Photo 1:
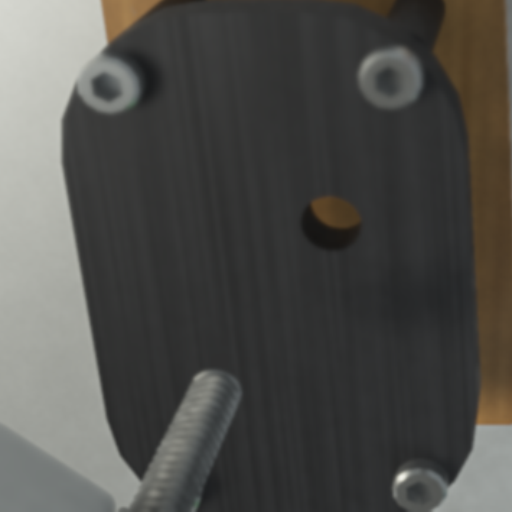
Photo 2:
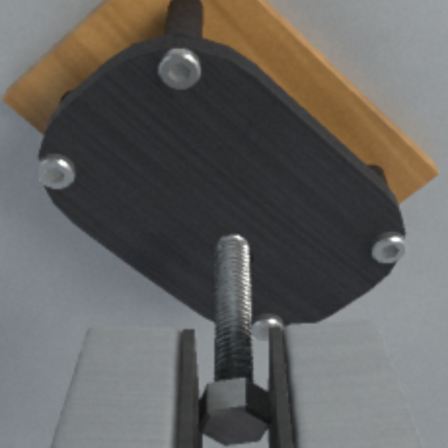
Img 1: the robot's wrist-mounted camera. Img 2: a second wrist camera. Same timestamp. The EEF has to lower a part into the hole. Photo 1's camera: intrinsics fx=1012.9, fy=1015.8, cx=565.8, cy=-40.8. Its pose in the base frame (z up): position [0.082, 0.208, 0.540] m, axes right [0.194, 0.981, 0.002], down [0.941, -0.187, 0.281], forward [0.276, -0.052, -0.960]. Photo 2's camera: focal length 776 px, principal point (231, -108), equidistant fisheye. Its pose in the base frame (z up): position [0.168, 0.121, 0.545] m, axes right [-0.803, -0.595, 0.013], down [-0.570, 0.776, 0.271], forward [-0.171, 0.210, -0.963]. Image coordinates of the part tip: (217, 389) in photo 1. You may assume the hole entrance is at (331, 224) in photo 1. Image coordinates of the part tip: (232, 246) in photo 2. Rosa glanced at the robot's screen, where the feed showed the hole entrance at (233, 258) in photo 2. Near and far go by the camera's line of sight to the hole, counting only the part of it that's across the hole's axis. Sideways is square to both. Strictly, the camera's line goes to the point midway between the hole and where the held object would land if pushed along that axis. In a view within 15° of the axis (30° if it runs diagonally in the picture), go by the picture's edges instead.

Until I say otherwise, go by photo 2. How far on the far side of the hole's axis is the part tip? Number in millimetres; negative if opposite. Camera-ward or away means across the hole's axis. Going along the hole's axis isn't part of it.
-11.2
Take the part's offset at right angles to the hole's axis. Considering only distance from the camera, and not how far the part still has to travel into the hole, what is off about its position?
It is too close to the camera
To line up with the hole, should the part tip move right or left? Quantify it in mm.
0.2 mm right
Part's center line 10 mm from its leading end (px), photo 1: (169, 491)
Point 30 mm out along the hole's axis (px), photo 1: (214, 506)
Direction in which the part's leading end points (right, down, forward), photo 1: [-0.01, -0.29, 0.96]
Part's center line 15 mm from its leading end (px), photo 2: (233, 337)
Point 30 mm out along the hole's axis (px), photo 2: (238, 434)
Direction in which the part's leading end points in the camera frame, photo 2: [-0.01, -0.27, 0.96]
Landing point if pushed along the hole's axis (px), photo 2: (231, 196)
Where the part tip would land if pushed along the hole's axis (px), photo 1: (254, 311)
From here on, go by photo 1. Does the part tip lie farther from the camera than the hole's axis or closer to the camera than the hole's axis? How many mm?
10.8 mm farther
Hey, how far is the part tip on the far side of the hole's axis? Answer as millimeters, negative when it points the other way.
10.8
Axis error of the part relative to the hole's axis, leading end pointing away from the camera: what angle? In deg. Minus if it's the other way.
0
